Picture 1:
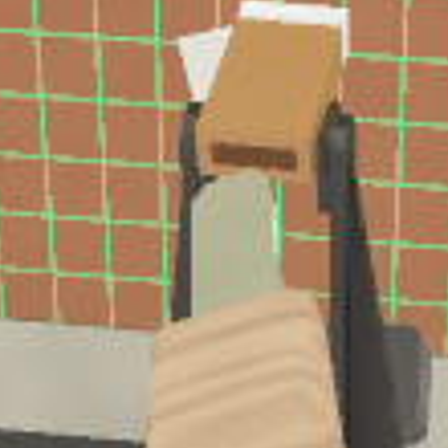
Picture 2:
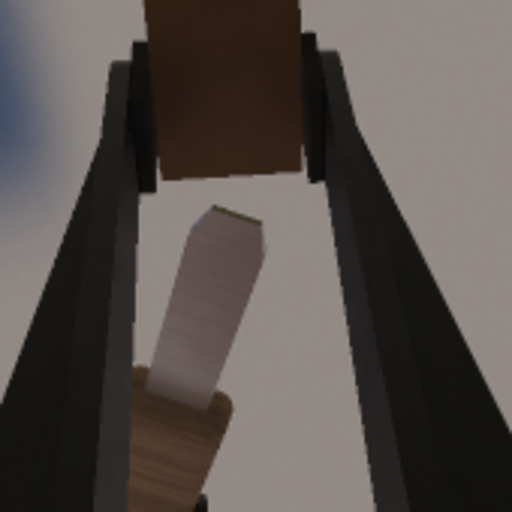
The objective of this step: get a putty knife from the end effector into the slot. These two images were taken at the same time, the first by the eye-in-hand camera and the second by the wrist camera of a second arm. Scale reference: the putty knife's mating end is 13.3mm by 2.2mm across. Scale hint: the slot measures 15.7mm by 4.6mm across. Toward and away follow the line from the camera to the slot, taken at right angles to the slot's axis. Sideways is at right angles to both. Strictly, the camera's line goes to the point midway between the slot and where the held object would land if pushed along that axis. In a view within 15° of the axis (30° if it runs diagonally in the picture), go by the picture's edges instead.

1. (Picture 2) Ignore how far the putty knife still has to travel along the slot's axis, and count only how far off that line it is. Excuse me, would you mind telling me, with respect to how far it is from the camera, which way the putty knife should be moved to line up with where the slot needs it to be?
Nearer the camera
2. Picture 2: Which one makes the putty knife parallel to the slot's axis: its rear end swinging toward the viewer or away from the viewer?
toward
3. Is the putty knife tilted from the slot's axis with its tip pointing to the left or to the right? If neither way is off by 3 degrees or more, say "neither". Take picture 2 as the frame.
right
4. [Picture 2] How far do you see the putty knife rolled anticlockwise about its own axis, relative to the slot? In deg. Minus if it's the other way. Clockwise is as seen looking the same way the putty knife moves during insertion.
17
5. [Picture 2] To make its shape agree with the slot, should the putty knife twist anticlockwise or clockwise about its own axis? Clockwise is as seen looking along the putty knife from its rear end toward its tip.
clockwise
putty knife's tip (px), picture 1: (231, 179)
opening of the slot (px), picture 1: (253, 156)
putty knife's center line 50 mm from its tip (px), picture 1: (237, 302)
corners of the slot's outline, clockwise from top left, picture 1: (209, 142), (296, 150), (297, 171), (211, 163)
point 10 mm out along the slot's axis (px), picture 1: (242, 190)
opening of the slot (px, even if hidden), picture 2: (231, 158)
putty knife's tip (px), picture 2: (237, 215)
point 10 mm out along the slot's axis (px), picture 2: (234, 211)
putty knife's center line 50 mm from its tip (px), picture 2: (185, 369)
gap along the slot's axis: 16 mm
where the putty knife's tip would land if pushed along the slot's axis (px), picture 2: (232, 135)
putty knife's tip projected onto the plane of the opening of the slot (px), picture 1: (249, 126)
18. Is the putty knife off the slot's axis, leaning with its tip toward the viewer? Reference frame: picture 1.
no
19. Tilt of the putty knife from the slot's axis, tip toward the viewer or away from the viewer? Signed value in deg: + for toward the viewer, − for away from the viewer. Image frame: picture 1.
-19
